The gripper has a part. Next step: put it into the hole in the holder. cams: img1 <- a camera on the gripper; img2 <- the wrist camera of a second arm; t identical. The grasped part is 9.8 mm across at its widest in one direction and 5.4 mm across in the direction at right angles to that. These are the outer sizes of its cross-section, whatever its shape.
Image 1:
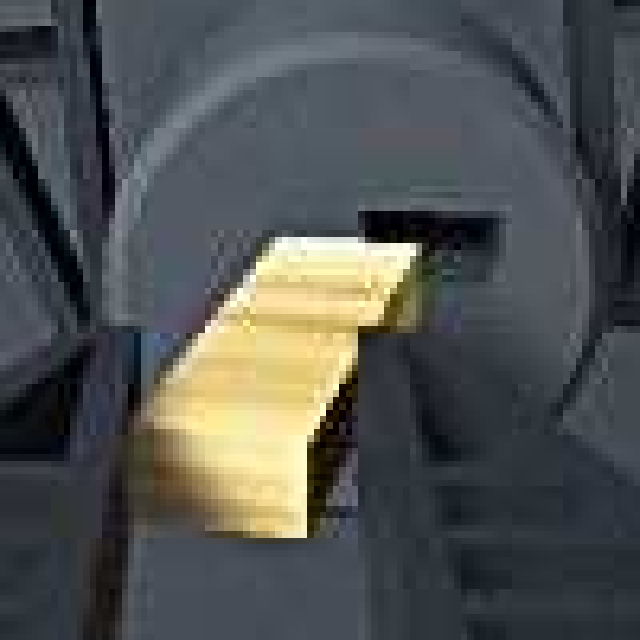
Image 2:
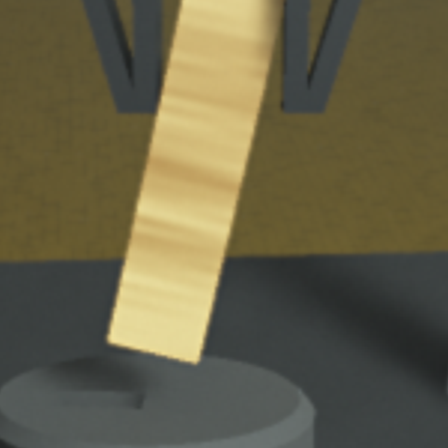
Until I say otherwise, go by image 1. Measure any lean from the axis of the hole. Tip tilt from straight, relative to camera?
4° away from the camera.

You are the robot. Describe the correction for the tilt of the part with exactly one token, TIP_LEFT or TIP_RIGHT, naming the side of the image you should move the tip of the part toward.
TIP_LEFT

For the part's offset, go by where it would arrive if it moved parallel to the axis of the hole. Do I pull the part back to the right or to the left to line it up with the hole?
right

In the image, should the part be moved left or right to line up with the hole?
Right
